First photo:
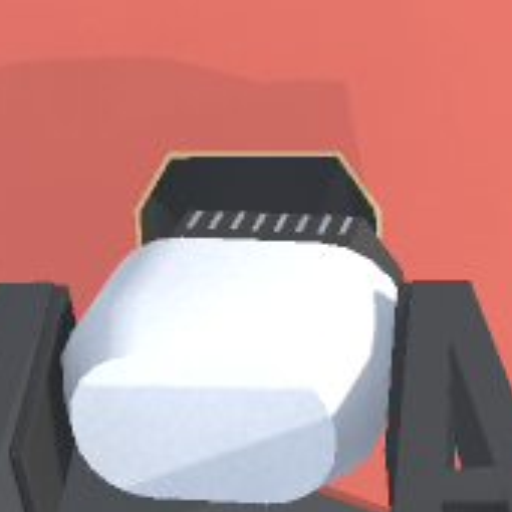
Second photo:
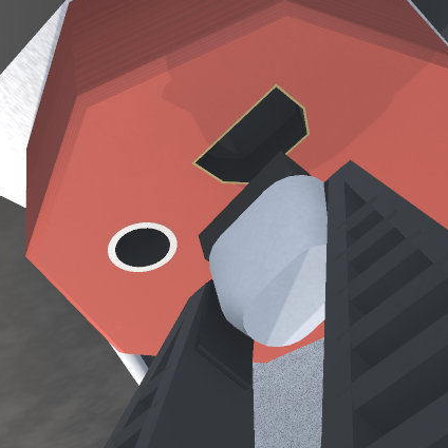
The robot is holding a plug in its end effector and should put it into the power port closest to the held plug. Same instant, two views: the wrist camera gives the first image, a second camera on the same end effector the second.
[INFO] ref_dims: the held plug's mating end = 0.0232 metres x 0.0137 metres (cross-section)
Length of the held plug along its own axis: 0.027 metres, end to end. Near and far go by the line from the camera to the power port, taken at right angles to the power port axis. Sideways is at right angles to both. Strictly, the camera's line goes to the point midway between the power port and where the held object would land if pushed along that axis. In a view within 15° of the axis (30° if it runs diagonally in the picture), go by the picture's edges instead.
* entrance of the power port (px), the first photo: (258, 225)
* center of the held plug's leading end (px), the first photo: (281, 278)
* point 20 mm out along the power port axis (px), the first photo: (229, 290)
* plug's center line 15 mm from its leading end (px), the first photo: (241, 357)
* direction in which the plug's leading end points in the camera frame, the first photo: [0.10, -0.47, 0.88]
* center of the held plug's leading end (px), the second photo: (263, 211)
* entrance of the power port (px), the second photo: (257, 142)
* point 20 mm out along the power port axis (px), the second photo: (282, 204)
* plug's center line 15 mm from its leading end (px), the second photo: (282, 254)
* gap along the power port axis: 17.7 mm
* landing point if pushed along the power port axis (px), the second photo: (243, 156)
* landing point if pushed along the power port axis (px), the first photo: (302, 222)
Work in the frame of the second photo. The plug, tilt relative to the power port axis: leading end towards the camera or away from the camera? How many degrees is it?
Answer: 10° away
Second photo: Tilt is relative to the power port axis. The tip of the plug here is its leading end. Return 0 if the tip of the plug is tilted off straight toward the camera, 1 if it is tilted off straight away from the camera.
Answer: 1
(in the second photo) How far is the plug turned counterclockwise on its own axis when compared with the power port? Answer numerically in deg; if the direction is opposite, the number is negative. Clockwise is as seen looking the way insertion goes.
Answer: 0
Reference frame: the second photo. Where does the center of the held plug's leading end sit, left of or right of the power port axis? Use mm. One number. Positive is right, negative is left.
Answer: -3.9
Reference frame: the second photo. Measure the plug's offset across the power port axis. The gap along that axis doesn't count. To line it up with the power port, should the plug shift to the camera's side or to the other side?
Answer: the camera's side
